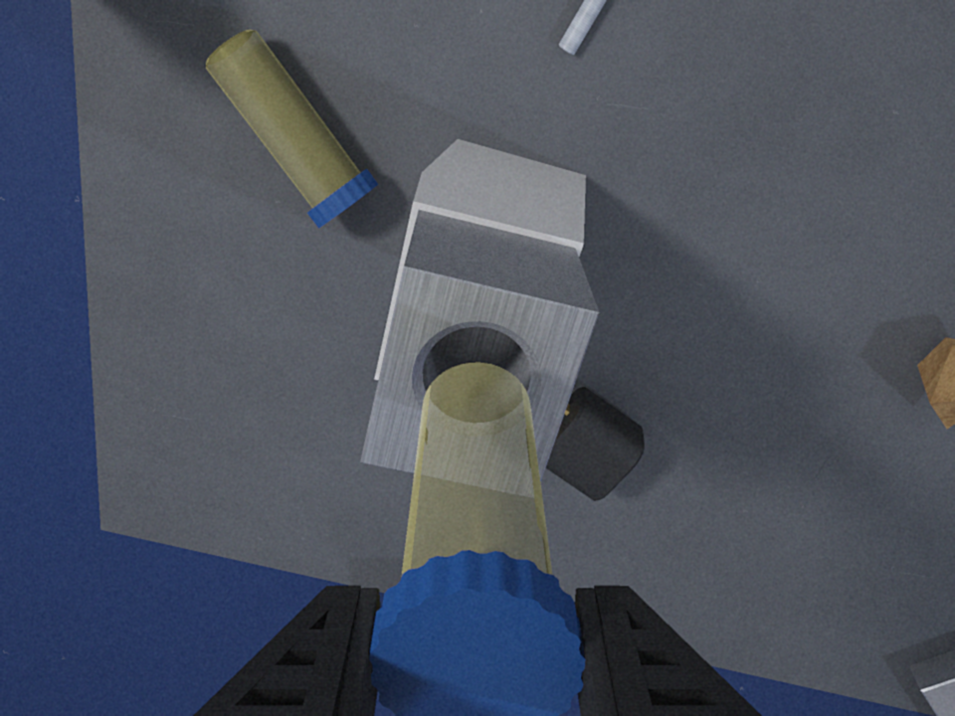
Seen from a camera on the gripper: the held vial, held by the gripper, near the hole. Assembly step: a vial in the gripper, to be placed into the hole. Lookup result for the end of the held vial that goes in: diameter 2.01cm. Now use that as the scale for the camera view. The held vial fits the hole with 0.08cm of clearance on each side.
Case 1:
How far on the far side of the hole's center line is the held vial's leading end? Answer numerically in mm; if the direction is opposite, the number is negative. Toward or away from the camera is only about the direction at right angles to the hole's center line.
+0.6

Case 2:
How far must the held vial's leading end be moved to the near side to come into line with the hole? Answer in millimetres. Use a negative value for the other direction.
+0.6

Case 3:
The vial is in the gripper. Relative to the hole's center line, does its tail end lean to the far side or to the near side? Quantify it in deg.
0°
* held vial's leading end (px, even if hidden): x=476, y=408
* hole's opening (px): x=476, y=380
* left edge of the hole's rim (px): x=421, y=380
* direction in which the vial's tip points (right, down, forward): [0.00, -0.44, 0.90]
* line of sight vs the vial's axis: 30°

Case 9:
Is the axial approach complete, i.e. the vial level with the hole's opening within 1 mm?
no
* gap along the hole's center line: 9.9 mm
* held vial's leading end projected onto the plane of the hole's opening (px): x=476, y=383
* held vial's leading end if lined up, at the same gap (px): x=476, y=405
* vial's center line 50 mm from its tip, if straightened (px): x=476, y=601
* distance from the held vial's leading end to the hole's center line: 0.6 mm
